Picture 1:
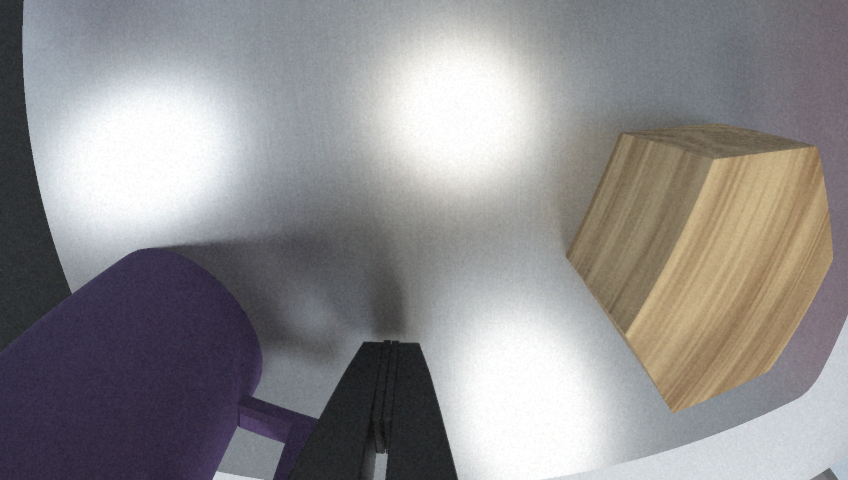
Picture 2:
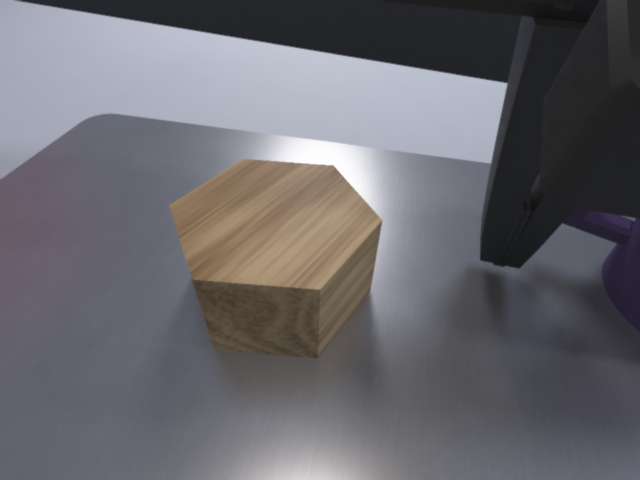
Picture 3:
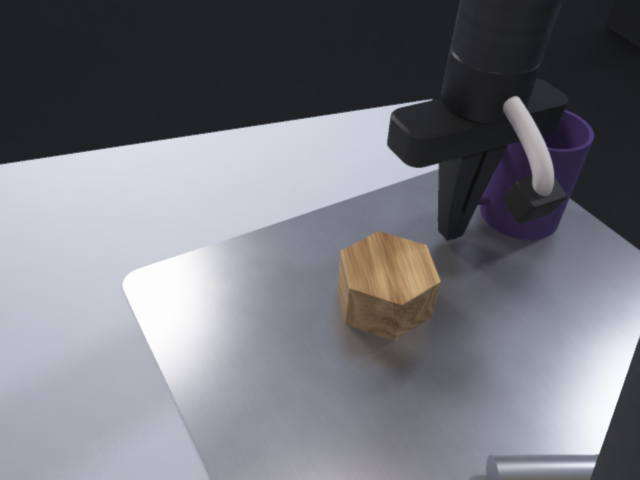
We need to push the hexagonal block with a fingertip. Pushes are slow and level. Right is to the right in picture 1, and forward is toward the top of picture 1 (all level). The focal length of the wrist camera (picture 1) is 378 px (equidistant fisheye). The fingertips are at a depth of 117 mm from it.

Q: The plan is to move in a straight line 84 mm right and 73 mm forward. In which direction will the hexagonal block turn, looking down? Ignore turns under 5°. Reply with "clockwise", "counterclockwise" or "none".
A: clockwise

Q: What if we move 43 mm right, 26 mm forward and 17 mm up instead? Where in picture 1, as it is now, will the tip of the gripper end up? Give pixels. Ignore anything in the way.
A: (551, 316)
